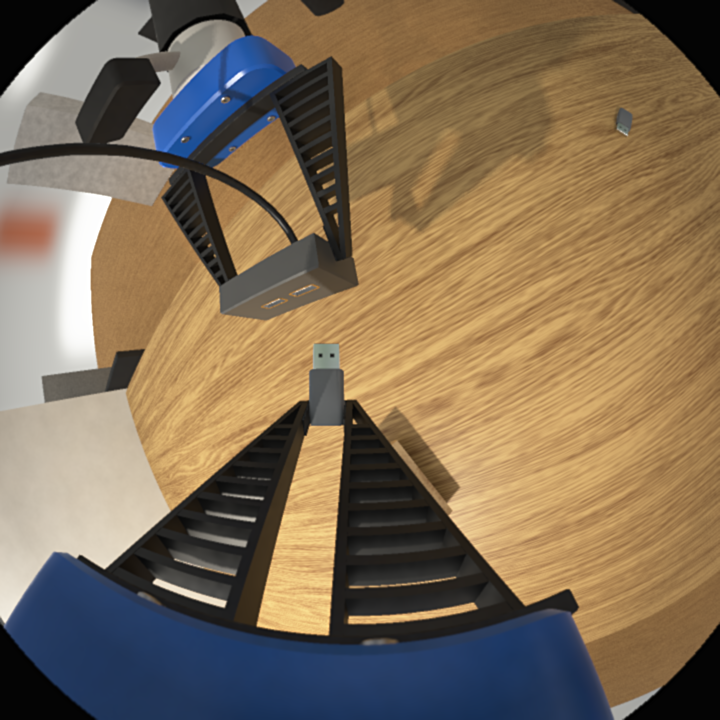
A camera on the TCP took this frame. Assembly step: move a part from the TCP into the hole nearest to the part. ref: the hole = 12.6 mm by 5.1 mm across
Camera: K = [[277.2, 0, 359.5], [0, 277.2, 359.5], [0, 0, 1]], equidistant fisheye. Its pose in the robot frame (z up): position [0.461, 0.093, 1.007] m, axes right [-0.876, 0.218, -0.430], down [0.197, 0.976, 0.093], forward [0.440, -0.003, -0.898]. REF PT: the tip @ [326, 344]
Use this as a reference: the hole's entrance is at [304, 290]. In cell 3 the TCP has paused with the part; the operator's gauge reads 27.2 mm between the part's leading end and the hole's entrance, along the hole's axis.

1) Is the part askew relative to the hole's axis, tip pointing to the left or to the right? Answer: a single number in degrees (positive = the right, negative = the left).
9.4
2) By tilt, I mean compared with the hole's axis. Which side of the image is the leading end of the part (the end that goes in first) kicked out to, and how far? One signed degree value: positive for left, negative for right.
-9.4°
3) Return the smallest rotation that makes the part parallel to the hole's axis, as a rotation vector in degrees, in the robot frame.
[-10, 0, 4]
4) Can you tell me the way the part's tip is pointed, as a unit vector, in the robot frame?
[-0.08, -0.96, -0.27]
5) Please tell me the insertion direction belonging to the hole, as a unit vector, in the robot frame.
[0.00, -1.00, -0.09]
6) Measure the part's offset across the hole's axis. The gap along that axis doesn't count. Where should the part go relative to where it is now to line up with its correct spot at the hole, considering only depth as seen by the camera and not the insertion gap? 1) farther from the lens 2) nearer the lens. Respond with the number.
2
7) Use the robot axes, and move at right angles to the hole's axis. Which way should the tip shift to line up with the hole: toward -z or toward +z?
+z
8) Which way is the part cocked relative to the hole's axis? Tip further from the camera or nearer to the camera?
further
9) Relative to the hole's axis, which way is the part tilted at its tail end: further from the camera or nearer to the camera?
nearer
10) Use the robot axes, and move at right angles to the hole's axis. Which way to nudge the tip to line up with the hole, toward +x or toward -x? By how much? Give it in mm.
4.3 mm +x
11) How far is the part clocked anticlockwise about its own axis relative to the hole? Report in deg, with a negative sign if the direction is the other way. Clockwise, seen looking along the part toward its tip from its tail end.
-32.2
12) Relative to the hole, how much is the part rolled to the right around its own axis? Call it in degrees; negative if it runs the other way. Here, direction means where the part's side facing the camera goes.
32.2
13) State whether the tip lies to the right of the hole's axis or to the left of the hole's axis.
right
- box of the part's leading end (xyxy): [313, 343, 339, 346]
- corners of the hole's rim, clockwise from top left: [290, 293], [311, 285], [317, 287], [297, 295]
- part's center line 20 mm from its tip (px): [326, 387]
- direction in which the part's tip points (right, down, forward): [-0.03, -0.98, 0.21]
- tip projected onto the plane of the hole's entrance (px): [317, 290]
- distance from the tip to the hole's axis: 6.9 mm
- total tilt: 11.3°
